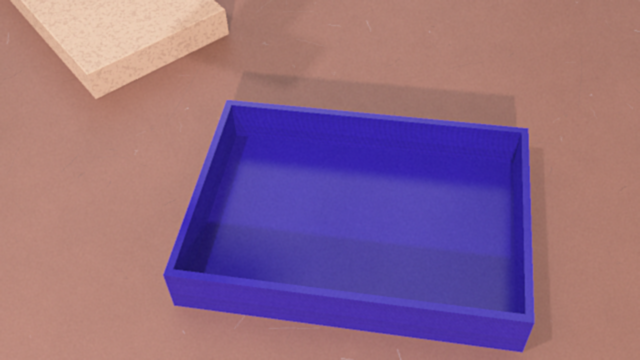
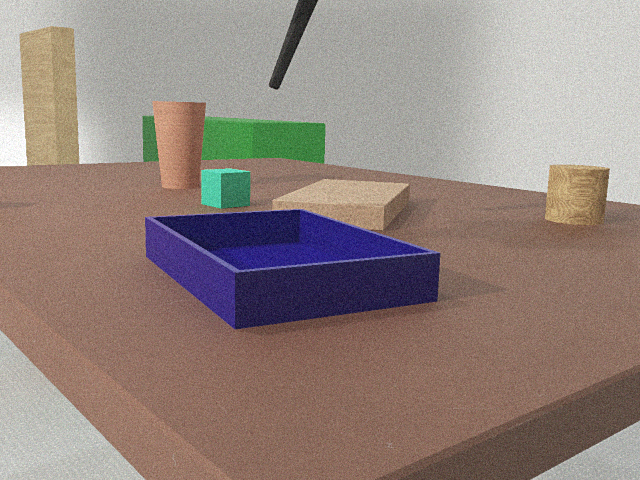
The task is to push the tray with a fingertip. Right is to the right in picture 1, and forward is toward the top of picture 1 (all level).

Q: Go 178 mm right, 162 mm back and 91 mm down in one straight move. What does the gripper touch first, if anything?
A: Nothing
